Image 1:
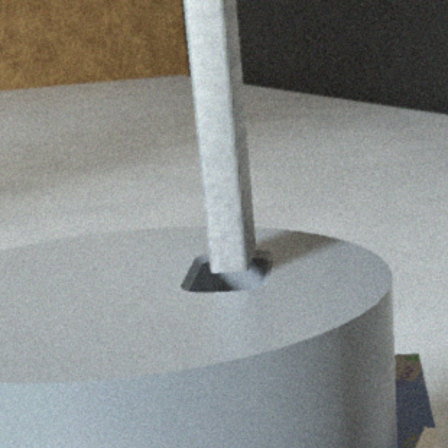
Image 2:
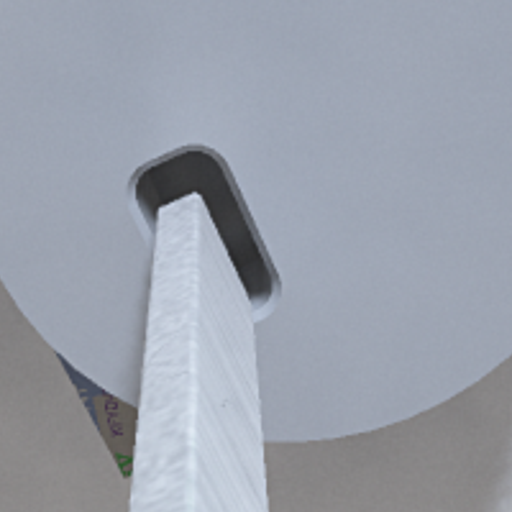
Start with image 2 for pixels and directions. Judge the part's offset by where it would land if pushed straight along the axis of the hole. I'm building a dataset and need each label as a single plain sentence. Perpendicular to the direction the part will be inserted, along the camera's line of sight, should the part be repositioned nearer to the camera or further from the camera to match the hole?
It should be repositioned nearer to the camera.
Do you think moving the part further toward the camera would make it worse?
No
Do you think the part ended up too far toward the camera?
No
